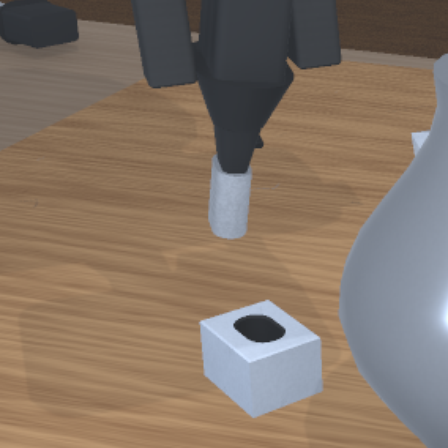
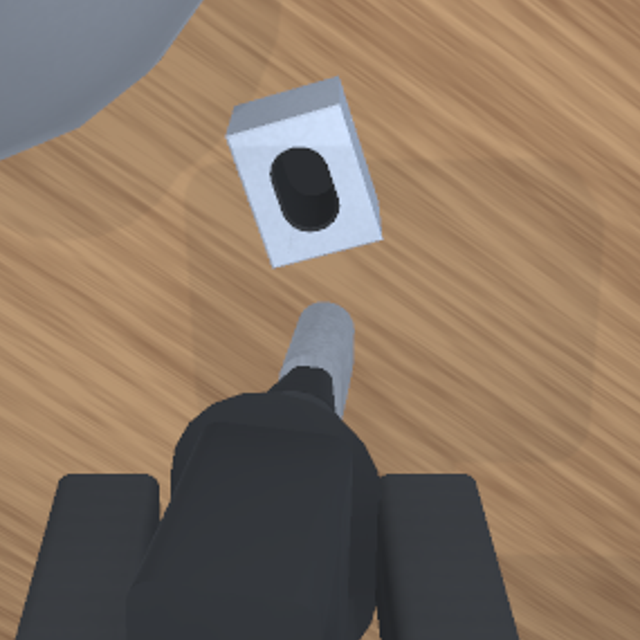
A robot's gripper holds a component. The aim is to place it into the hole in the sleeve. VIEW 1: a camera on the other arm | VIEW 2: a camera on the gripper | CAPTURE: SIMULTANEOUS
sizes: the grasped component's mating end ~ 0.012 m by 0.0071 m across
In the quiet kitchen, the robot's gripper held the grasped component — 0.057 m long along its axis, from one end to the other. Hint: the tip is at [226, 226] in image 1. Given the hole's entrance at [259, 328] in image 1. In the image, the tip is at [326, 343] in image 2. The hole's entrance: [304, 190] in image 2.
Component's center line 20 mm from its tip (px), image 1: [234, 140]
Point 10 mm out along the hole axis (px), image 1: [256, 286]
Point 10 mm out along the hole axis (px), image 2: [302, 220]
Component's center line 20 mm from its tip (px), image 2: [302, 430]
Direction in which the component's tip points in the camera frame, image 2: [0.19, -0.22, 0.96]
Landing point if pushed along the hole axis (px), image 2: [326, 271]
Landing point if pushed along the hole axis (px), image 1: [232, 304]
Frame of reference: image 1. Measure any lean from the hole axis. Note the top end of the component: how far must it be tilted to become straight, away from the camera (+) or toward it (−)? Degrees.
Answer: 4.0°
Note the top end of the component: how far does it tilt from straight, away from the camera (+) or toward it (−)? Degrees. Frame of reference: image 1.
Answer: -4.0°
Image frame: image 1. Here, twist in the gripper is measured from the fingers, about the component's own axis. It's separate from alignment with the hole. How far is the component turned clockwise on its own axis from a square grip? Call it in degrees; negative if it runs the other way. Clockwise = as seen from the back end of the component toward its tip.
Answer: 0.7
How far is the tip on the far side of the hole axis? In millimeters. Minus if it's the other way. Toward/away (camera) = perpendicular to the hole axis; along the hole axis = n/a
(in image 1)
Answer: 12
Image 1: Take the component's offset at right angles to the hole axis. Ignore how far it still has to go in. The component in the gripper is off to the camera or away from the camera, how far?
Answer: Away from the camera, 12 mm.
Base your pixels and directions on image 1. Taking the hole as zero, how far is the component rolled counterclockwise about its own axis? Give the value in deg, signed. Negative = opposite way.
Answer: -18.1
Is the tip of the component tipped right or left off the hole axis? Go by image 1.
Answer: Left
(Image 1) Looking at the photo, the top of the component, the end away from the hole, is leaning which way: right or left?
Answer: right
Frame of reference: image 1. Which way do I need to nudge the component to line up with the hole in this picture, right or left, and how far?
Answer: Right, 5 mm
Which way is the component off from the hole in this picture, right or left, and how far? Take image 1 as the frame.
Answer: Left, 5 mm
